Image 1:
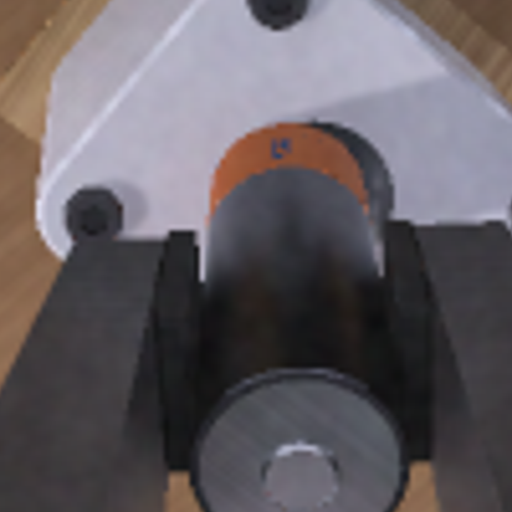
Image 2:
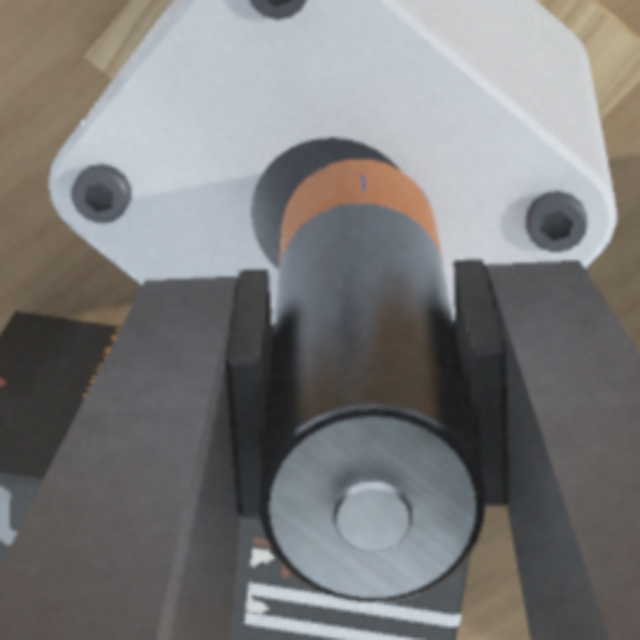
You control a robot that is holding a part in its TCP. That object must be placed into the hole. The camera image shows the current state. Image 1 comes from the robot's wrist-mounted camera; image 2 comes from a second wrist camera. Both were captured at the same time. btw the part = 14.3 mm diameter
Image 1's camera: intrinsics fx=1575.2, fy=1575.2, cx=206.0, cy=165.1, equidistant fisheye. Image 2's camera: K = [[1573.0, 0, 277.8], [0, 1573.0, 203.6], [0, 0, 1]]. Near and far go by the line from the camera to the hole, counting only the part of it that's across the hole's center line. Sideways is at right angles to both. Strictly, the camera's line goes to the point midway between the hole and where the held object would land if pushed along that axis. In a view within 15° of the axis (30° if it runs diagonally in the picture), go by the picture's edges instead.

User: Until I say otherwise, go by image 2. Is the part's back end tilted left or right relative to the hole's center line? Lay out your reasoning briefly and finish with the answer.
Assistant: Tip at (358, 231)
50 mm back along its center line: (372, 509)
If it were straight, that would be at (295, 536)
The difference has a component of 68.2 px right
At about 15.88 px/mm, that's 68.2 / 15.88 = 4.3 mm
Its back end leans asin(4.3 / 50) = 5° that way, so its tip points left
Answer: Right
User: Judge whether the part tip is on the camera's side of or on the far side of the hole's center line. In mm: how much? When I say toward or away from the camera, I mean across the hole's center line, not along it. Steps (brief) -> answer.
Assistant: Image 2: tip at (358, 231), hole at (334, 216)
Image 1: tip at (287, 195), hole at (311, 202)
Let g be the gap along the axis, d the offset away from image 2's camera, and s the offset to the right in image 2
s ≈ 2.6 mm
In image 2 it looks 0.8 mm out along the axis: 0.39 g + 0.92 d - 0.02 s = 0.8
In image 1 it looks -1.5 mm out along the axis: 0.34 g - 0.79 d - 0.52 s = -1.5
Solving: g = 0.9 mm, d = 0.6 mm
Answer: 0.6 mm to the far side
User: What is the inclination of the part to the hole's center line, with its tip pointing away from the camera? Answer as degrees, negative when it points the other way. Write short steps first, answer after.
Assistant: Tip at (358, 231)
50 mm back along its center line: (372, 509)
If it were straight, that would be at (295, 536)
The difference has a component of 41.8 px towards the camera
At about 13.4 px/mm, that's 41.8 / 13.4 = 3.1 mm
Its back end leans asin(3.1 / 50) = 4° that way, so its tip points away from the camera
Answer: 4
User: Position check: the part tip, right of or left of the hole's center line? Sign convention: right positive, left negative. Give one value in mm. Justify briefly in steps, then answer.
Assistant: Tip at (358, 231), hole at (334, 216)
Gap along the axis ≈ 0.8 mm
Pushed straight in, it lands at (359, 228)
Its miss has a component of 27.4 px right
Scale that way ≈ 10.74 px/mm
Offset = 27.4 / 10.74 = 2.6 mm
Answer: 2.6
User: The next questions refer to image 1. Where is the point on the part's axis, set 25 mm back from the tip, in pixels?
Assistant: (292, 307)
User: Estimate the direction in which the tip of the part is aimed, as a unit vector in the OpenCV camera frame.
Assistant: [0.03, -0.33, 0.94]
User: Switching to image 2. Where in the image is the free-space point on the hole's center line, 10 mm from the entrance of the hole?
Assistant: (323, 260)
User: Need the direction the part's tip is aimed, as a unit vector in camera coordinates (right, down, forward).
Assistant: [0.03, -0.33, 0.94]
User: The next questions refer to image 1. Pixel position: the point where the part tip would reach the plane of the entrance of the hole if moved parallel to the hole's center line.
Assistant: (286, 192)
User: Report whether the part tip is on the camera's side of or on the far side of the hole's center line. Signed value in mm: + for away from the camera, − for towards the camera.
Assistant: -1.8
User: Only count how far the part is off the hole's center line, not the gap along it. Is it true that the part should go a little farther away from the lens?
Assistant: Yes
